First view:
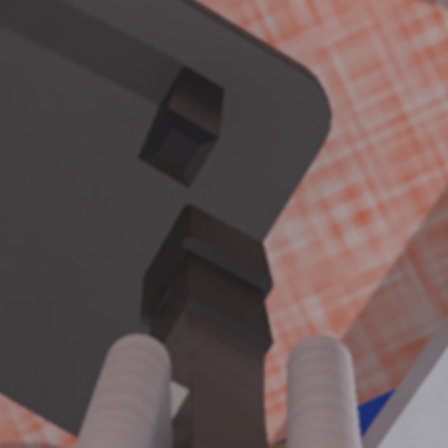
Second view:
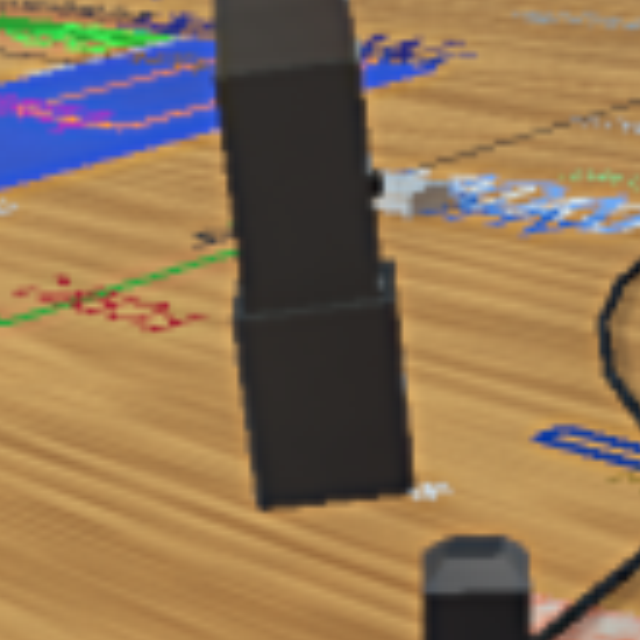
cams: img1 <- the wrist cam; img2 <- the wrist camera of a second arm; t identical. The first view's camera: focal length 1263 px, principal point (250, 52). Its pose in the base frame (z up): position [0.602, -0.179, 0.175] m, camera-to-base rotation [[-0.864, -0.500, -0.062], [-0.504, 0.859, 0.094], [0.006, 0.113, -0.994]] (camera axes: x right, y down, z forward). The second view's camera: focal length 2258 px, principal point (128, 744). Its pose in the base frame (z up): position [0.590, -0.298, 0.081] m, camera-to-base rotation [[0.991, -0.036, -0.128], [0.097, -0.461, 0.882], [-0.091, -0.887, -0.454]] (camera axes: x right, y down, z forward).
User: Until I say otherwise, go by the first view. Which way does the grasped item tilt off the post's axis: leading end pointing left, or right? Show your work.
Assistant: Leading end at (204, 262)
30 mm back along its center line: (210, 353)
If it were straight, that would be at (195, 344)
The difference has a component of 15.3 px right
At about 9.86 px/mm, that's 15.3 / 9.86 = 1.6 mm
Its back end leans asin(1.6 / 30) = 3° that way, so its leading end points left
So: left
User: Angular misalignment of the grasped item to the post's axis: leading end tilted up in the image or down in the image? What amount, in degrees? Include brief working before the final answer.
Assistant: Leading end at (204, 262)
30 mm back along its center line: (210, 353)
If it were straight, that would be at (195, 344)
The difference has a component of 8.6 px down in the image
At about 9.53 px/mm, that's 8.6 / 9.53 = 0.9 mm
Its back end leans asin(0.9 / 30) = 2° that way, so its leading end points up in the image
So: up, 2 degrees
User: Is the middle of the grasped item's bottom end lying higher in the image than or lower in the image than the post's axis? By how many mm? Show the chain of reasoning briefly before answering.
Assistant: Leading end at (204, 262), post at (177, 150)
Gap along the axis ≈ 1.9 mm
Pushed straight on, it lands at (204, 258)
Its miss has a component of 107.7 px down in the image
Scale that way ≈ 7.78 px/mm
Offset = 107.7 / 7.78 = 13.8 mm
So: lower, 13.8 mm
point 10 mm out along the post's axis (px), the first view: (173, 166)
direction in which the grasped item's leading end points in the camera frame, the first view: [-0.06, -0.14, 0.99]
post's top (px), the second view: (474, 546)
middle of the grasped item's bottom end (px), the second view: (336, 476)
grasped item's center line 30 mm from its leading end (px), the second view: (288, 68)
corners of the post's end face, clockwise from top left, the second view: (445, 536), (502, 534), (504, 556), (446, 558)
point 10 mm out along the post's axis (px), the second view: (471, 411)
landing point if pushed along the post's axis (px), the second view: (337, 500)
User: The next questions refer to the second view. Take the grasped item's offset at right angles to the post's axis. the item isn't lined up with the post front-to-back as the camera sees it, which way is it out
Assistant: back, away from the camera
